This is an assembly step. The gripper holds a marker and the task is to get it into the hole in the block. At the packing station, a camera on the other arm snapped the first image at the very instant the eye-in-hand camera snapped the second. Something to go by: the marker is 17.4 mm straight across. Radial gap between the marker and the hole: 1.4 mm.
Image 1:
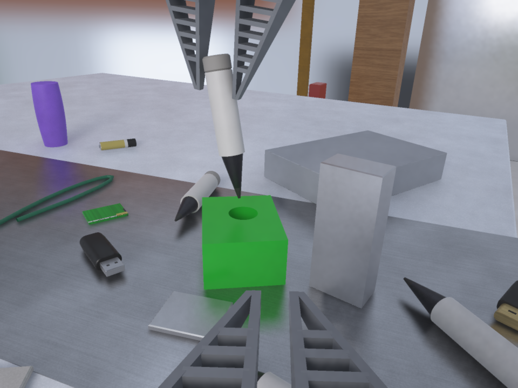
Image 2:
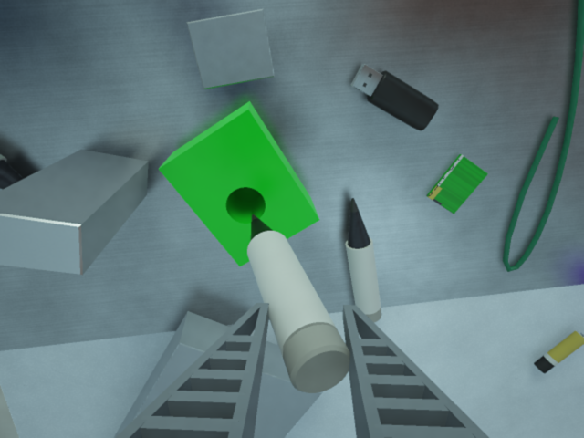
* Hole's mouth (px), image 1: [243, 213]
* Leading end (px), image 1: [239, 198]
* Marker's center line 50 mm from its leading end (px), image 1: [227, 125]
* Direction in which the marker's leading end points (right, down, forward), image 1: [0.14, 0.95, 0.28]
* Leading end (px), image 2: [253, 216]
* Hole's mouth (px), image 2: [245, 205]
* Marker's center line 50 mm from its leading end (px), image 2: [279, 275]
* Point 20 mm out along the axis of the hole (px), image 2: [244, 222]
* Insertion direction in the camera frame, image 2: [-0.09, -0.42, 0.90]
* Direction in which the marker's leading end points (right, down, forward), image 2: [-0.29, -0.45, 0.85]
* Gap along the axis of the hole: 10.0 mm
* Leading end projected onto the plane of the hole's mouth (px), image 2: [253, 208]
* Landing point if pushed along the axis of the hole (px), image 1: [239, 211]
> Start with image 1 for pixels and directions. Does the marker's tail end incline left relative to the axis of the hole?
Yes
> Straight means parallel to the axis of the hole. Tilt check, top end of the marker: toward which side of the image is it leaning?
Left
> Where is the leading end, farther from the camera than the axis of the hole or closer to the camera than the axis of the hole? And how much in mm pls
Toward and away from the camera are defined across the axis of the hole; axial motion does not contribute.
Farther, 3.0 mm
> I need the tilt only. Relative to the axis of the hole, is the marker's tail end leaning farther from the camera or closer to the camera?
Farther
